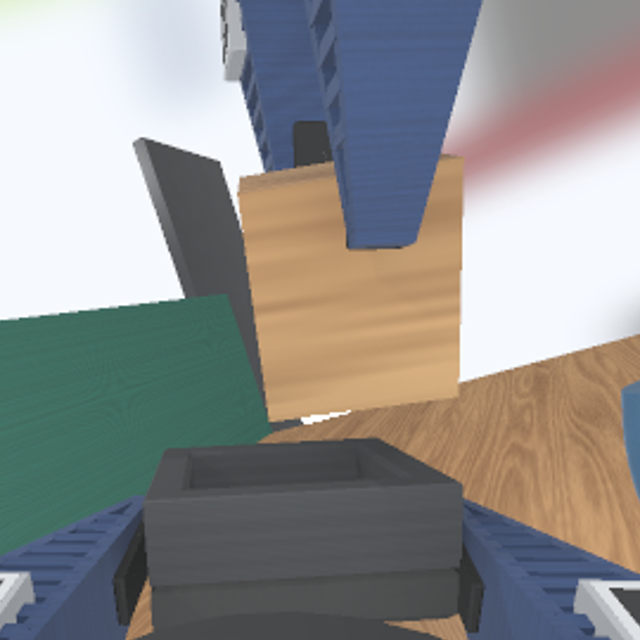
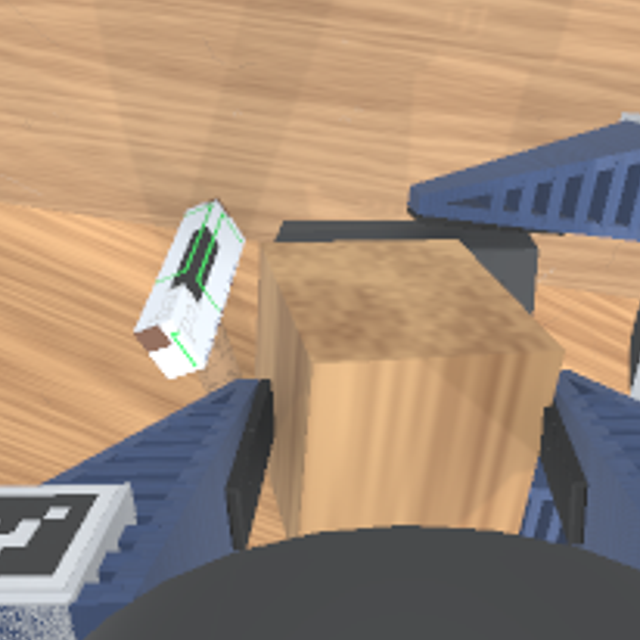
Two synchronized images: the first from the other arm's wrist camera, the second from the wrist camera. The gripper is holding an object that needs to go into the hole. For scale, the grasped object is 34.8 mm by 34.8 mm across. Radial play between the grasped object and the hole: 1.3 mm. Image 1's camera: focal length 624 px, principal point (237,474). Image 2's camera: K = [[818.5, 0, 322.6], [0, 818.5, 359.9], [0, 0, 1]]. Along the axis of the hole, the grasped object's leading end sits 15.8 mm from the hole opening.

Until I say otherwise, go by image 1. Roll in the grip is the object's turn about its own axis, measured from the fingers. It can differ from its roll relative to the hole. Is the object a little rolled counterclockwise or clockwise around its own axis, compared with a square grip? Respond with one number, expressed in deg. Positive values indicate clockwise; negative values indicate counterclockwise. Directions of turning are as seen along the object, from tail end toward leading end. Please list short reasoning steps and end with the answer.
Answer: Across its leading end, its midline runs from (266,387) to (433,364)
Square in the fingers, that would run from (268,392) to (429,360)
So it's rolled about 9° clockwise
=> 9
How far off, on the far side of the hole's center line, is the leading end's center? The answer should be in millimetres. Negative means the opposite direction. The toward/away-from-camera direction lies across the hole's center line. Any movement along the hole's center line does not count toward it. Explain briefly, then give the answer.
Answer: Image 1: leading end at (349,376), hole at (284,462)
Image 2: leading end at (352,331), hole at (400,371)
Let g be the gap along the axis, d the offset away from image 1's camera, and s the offset to the right in image 1
s ≈ 13.4 mm
In image 1 it looks 17.5 mm out along the axis: 0.98 g + 0.19 d - 0.01 s = 17.5
In image 2 it looks -8.4 mm across the axis (right is positive): -0.98 d + 0.22 s = -8.4
Solving: g = 15.7 mm, d = 11.6 mm
=> 11.6
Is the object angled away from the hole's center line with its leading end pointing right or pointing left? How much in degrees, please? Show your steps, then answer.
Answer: Leading end at (349,376)
30 mm back along its center line: (338,224)
If it were straight, that would be at (347,224)
The difference has a component of 11.0 px left
At about 5.28 px/mm, that's 11.0 / 5.28 = 2.1 mm
Its tail end leans asin(2.1 / 30) = 4° that way, so its leading end points right
=> Right, 4 deg
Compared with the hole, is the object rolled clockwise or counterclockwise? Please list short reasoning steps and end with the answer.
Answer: Across its leading end, its midline runs from (266,387) to (433,364)
Matched to the hole, that would run from (267,390) to (431,362)
So it's rolled about 5° clockwise
=> Clockwise
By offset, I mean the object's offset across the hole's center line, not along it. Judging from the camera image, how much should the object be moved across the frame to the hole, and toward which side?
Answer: 13.4 mm toward the left
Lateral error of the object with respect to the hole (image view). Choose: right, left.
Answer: Right
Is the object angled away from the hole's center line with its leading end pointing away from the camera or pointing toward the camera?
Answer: Away
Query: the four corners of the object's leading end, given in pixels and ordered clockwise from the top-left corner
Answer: (264,360), (414,339), (458,396), (269,422)
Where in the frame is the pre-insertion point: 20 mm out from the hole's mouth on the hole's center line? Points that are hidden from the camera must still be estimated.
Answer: (281,360)
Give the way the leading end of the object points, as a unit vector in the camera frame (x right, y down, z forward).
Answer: [0.15, 0.86, 0.48]
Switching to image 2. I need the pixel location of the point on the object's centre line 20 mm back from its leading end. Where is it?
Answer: (384,390)
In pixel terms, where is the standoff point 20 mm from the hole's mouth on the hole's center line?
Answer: (402,418)
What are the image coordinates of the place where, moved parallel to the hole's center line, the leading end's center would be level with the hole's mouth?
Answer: (355,301)
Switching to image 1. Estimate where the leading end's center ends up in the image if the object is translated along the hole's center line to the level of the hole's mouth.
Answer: (350,450)
